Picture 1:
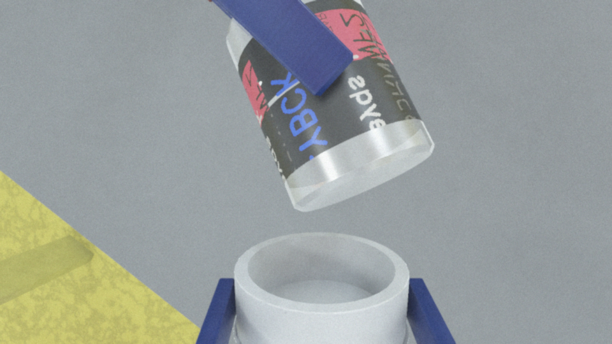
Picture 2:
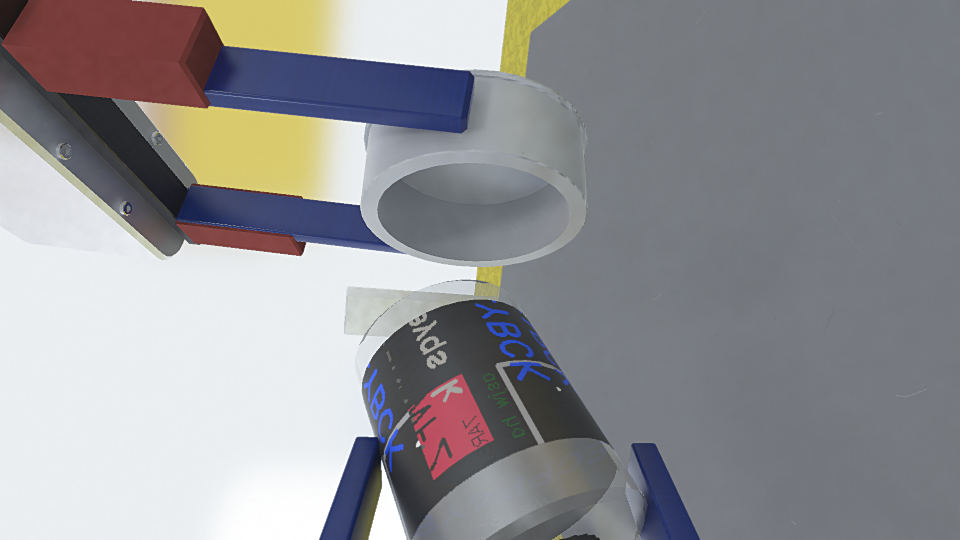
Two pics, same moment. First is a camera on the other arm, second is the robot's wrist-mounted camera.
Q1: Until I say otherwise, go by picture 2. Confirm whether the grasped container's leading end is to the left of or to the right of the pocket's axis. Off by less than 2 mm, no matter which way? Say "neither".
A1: Left

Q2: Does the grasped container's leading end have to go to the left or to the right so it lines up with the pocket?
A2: Right

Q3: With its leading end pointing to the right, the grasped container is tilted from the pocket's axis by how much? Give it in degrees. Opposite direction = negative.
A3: -21.9

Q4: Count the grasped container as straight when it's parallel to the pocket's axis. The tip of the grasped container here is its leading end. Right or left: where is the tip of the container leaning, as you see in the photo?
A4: left

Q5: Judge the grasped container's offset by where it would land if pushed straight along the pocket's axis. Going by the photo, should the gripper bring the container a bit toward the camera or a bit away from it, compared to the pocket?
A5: A bit toward the camera, 16.4 mm.

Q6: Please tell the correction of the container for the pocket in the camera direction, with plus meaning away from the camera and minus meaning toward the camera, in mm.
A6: -16.4 mm

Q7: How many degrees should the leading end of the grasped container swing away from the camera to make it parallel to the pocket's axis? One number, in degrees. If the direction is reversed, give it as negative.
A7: -25.8
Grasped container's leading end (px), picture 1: [365, 183]
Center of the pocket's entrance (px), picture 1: [320, 263]
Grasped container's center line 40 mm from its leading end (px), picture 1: [323, 93]
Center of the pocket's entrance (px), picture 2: [473, 219]
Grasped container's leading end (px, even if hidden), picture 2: [440, 344]
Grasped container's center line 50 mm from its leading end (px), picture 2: [502, 475]
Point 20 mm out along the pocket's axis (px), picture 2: [472, 275]
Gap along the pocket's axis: 37.6 mm
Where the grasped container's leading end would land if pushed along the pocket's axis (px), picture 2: [445, 241]
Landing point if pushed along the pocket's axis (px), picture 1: [361, 274]

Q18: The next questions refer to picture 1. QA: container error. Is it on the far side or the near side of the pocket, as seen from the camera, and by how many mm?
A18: Near side, 8.3 mm

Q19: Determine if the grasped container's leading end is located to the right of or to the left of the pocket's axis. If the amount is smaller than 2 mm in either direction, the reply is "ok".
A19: Right

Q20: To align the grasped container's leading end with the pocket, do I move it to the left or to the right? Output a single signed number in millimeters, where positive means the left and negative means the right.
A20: 16.9

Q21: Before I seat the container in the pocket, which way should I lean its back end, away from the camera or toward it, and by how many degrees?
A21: Toward the camera, by 22.7 degrees.

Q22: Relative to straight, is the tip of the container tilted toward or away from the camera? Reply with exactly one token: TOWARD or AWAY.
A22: TOWARD
